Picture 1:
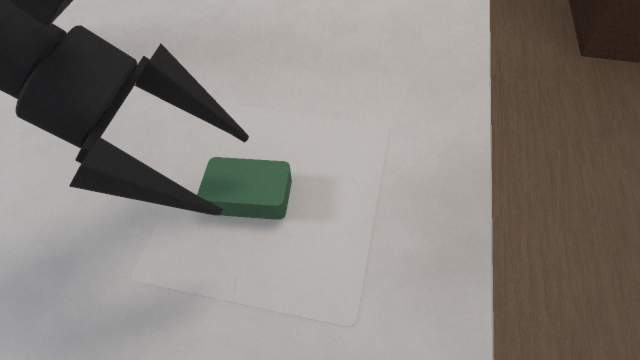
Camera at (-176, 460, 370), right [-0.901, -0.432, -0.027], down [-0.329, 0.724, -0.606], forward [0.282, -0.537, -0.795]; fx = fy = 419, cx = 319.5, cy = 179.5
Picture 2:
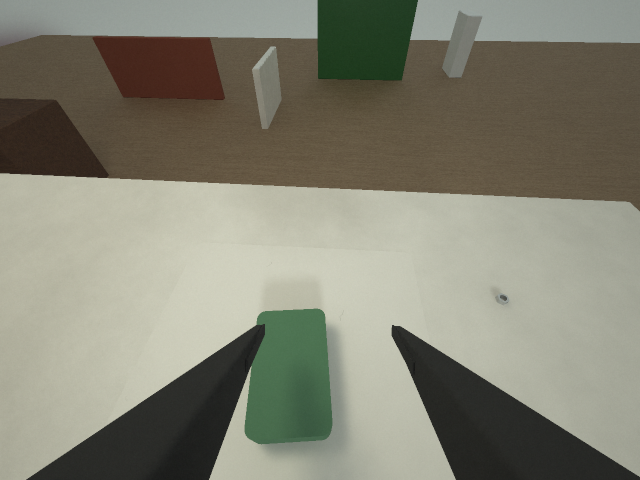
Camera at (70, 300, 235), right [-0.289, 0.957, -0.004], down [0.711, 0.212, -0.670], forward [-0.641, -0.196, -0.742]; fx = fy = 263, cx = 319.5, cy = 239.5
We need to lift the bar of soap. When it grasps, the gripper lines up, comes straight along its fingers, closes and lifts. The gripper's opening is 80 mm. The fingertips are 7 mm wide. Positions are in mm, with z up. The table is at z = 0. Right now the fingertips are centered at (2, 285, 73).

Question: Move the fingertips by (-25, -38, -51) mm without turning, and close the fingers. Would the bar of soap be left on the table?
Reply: No

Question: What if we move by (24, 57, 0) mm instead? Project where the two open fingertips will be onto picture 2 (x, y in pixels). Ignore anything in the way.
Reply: (344, 400) and (495, 402)

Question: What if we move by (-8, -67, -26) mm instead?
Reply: (196, 309) and (299, 310)

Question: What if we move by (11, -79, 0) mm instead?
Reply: (148, 311) and (268, 312)

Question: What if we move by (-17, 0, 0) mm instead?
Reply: (275, 305) and (394, 306)

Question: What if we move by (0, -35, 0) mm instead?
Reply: (216, 314) and (337, 315)

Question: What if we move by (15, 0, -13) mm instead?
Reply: (258, 358) and (384, 360)

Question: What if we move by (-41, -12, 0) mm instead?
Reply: (273, 273) and (381, 274)
